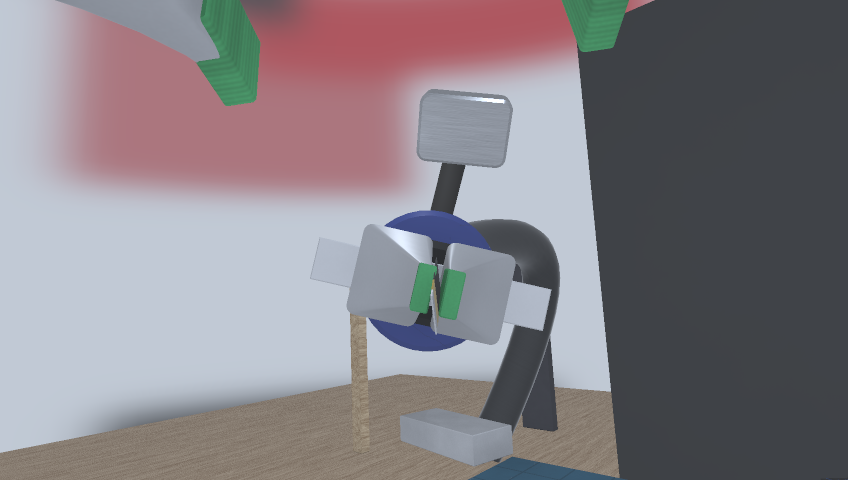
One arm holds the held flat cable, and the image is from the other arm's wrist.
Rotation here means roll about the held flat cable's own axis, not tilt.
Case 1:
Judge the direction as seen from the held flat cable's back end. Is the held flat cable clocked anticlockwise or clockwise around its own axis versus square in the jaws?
clockwise
